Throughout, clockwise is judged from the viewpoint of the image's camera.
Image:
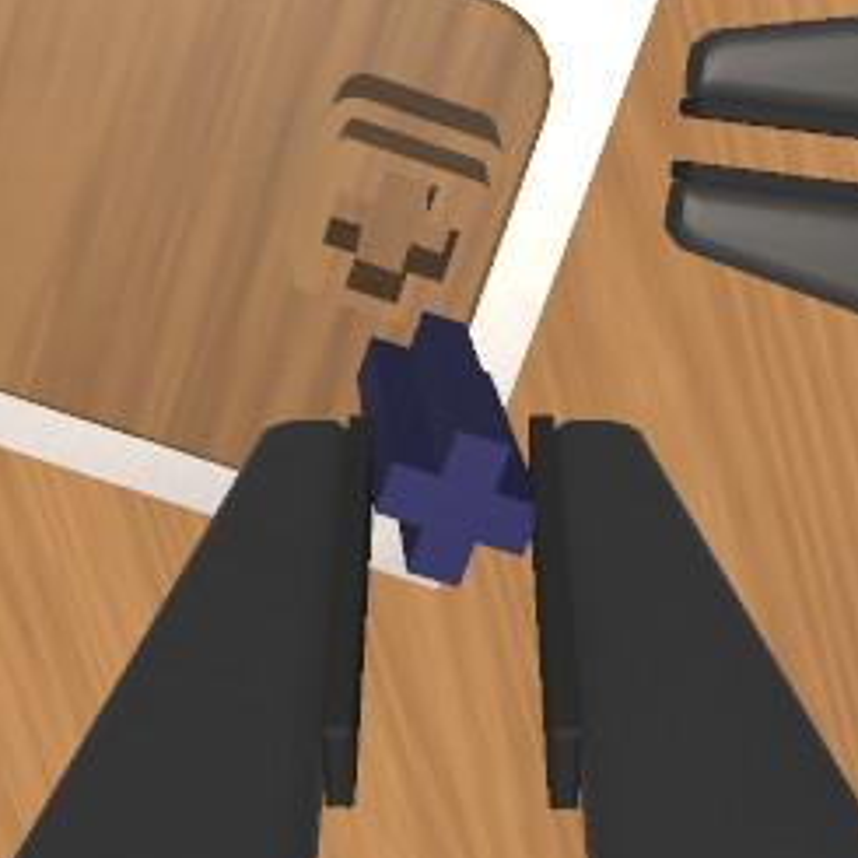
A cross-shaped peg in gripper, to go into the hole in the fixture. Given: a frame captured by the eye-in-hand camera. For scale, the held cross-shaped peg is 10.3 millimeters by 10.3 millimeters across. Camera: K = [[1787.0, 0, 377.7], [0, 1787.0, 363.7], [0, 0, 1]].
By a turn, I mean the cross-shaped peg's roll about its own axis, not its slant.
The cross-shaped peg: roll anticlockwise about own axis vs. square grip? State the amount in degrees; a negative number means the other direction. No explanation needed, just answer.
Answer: -19
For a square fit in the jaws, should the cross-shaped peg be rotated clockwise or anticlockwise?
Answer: anticlockwise
